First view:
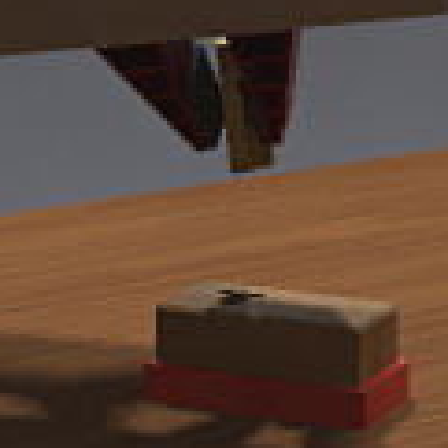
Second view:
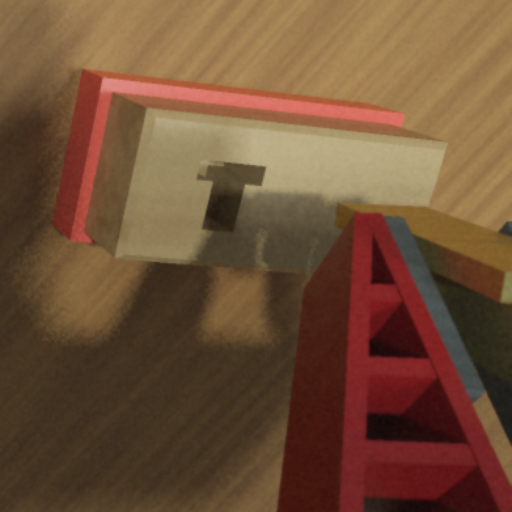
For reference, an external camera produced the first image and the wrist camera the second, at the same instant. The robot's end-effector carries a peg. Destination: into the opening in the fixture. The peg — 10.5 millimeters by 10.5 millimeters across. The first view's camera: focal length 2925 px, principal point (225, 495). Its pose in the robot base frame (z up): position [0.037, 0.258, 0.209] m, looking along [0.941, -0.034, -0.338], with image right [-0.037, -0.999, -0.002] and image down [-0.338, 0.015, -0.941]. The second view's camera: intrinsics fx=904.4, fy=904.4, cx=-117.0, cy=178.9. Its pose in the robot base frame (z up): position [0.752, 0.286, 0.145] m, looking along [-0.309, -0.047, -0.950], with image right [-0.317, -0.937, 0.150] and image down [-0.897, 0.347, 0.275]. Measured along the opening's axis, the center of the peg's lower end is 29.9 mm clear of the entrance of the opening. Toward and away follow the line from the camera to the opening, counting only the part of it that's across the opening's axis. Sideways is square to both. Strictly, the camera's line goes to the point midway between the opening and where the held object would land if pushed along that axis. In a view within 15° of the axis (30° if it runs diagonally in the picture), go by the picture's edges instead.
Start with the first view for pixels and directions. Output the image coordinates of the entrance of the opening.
(235, 298)
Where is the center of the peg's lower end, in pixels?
(248, 170)
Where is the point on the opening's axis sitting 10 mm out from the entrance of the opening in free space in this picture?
(235, 256)
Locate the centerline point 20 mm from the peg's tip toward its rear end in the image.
(238, 83)
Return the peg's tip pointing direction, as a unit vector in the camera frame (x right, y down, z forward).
[0.11, 0.97, 0.20]
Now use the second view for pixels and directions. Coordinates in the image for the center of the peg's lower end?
(372, 246)
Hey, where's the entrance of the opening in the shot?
(225, 197)
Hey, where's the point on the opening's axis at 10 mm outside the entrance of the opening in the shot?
(261, 218)
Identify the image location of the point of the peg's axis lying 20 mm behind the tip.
(481, 297)
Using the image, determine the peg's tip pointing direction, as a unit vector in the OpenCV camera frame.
[-0.01, -0.18, 0.98]
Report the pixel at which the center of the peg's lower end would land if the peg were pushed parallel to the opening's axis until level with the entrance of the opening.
(241, 177)
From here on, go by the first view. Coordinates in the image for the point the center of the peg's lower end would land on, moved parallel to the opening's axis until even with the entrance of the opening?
(248, 295)
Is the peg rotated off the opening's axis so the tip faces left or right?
Right
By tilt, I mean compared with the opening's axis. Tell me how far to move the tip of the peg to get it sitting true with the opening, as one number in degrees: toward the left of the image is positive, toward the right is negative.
6°
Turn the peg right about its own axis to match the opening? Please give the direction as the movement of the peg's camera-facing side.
No
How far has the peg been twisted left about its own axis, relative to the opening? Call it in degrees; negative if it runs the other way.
-5
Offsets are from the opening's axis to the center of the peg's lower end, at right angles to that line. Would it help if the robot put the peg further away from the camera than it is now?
No
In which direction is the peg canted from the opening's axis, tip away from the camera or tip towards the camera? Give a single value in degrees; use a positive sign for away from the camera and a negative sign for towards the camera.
-8
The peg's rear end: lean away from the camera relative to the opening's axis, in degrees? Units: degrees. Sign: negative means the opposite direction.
8
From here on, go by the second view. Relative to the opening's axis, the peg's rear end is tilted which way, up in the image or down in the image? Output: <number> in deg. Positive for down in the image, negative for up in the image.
-1
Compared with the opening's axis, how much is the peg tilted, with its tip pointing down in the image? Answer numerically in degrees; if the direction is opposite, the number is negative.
1
